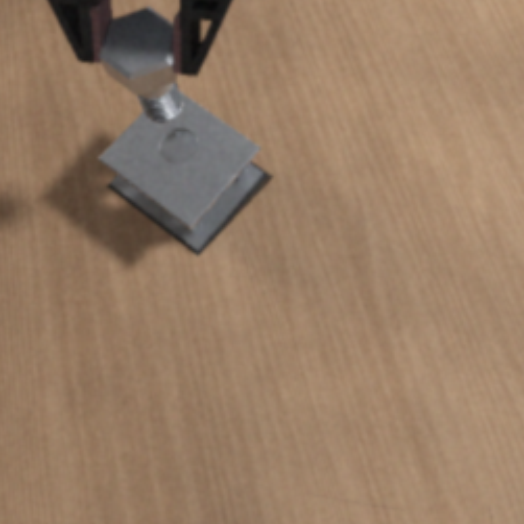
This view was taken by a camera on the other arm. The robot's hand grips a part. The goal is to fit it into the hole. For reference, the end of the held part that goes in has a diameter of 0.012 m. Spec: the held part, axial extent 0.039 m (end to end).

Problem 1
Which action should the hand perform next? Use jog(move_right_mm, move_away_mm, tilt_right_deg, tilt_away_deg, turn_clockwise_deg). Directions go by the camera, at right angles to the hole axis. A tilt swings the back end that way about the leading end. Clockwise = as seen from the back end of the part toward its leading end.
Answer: jog(1.2, -0.6, 2, 3, 0)
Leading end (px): [162, 105]
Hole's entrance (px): [178, 145]
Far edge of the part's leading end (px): [157, 89]
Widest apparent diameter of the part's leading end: 40 px
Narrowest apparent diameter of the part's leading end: 35 px
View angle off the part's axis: 27 deg
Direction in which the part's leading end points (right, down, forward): [0.05, 0.41, 0.91]
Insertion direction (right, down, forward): [0.04, 0.46, 0.89]
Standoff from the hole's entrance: 26.2 mm
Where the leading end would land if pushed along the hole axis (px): [174, 145]
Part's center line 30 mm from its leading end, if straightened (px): [146, 50]
